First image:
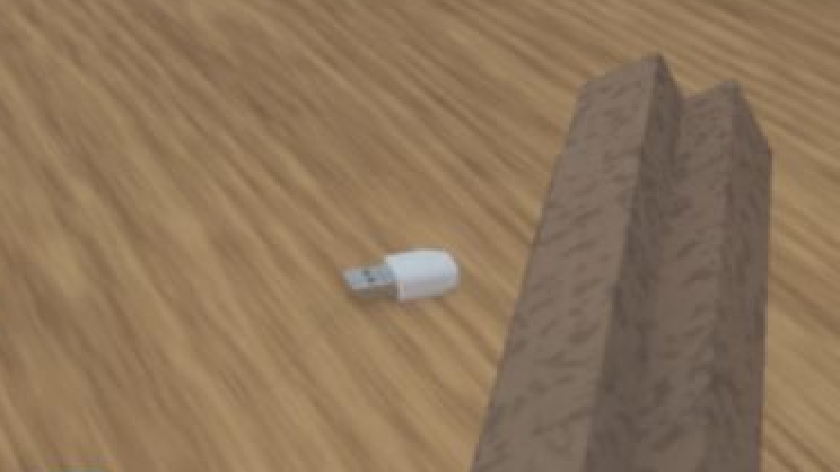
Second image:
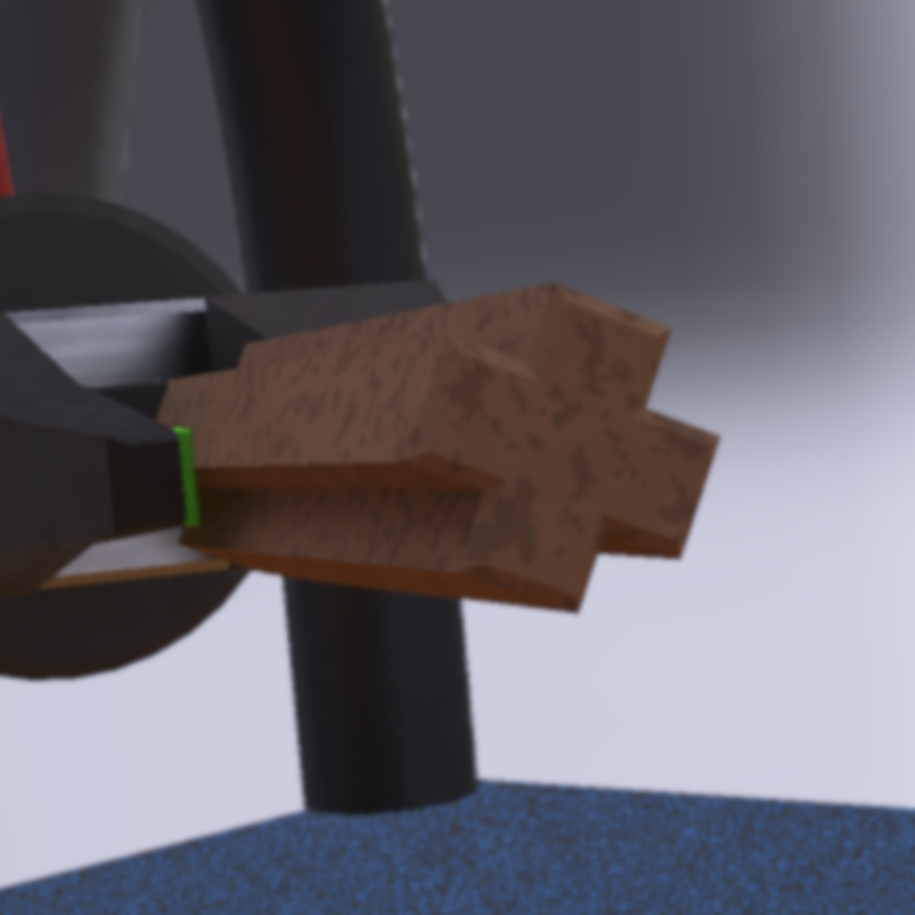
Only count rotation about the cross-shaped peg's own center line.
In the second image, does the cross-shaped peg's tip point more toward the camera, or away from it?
toward
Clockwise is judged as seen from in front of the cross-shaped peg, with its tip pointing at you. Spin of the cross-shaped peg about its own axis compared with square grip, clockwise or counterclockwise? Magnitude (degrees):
clockwise, 24 degrees
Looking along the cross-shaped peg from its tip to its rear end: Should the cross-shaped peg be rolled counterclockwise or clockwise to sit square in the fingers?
counterclockwise
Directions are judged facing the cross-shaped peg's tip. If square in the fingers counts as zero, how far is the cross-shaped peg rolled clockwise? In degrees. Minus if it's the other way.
24
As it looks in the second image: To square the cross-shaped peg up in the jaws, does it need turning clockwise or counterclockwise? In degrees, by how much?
counterclockwise, 24 degrees
